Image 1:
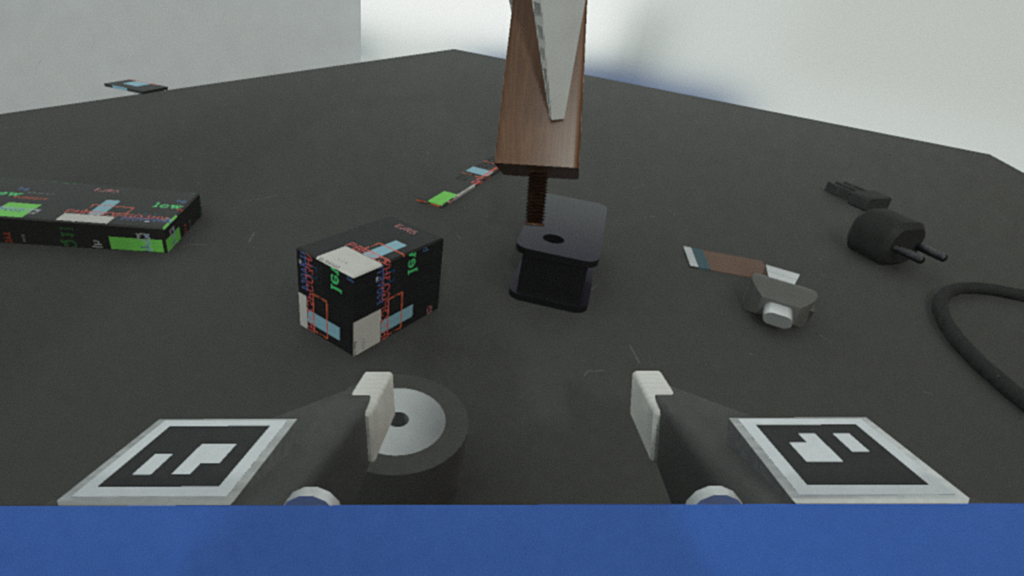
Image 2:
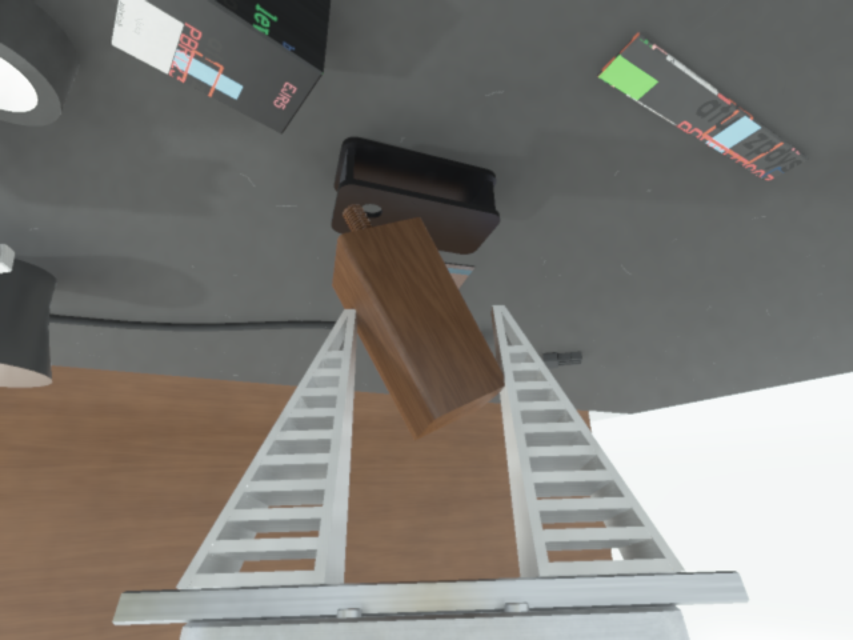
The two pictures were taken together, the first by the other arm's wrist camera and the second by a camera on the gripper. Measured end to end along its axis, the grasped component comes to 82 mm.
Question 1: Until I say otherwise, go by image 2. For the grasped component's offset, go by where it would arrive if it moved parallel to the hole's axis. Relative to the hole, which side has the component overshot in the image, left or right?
Left
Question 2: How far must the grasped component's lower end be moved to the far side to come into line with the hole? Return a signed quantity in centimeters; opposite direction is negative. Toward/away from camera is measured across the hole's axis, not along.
+0.88
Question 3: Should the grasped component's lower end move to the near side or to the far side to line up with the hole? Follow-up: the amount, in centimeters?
far side, 0.88 cm
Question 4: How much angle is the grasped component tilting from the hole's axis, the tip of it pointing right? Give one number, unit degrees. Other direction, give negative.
-25
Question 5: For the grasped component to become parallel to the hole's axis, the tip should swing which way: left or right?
right
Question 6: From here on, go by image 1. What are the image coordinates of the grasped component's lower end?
(534, 225)
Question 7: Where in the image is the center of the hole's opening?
(553, 238)
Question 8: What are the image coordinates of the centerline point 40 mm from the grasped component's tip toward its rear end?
(542, 117)
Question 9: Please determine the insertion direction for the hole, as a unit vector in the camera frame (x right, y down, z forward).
[-0.14, 0.86, 0.49]
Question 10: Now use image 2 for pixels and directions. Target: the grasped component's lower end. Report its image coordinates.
(352, 211)
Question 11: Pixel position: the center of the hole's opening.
(371, 211)
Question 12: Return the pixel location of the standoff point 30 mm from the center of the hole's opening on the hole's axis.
(368, 278)
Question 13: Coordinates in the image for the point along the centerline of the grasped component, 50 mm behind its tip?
(413, 324)
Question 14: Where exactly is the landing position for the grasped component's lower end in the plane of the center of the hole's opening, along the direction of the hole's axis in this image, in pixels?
(353, 195)
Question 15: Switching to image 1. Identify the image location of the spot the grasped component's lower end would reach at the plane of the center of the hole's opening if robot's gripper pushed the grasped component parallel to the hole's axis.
(531, 243)
